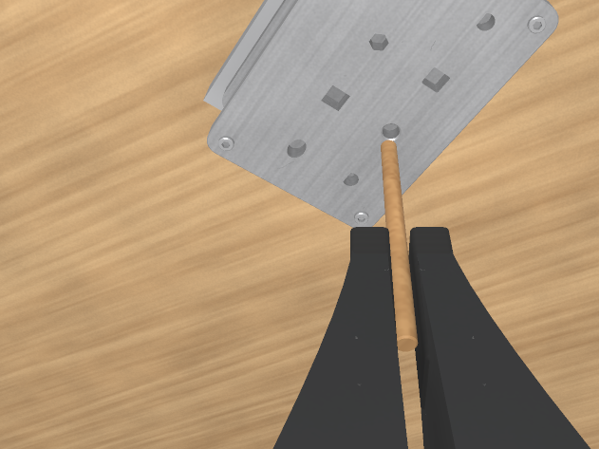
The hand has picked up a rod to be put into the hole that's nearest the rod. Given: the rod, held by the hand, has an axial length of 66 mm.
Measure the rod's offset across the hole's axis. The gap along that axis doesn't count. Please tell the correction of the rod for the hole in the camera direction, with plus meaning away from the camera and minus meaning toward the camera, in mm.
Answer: +1.2 mm
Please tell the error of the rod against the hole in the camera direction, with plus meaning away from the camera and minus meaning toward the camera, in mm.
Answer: -1.2 mm
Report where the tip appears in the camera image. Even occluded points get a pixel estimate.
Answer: (388, 146)
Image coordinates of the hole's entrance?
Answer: (391, 132)
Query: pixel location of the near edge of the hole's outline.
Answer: (390, 125)
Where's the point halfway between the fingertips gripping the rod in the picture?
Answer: (398, 252)
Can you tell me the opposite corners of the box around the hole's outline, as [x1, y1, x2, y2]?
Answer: [382, 124, 399, 139]
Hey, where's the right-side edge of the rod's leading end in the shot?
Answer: (396, 145)
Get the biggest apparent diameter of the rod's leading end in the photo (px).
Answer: 16 px
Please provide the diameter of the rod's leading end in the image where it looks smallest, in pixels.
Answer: 13 px
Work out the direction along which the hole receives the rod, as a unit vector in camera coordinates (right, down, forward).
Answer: [0.00, -0.54, 0.84]
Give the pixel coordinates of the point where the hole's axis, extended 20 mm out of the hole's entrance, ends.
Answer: (394, 173)
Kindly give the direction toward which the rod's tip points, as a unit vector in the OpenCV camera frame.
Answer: [0.00, -0.54, 0.84]
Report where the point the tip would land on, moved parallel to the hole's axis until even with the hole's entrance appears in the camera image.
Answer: (387, 129)
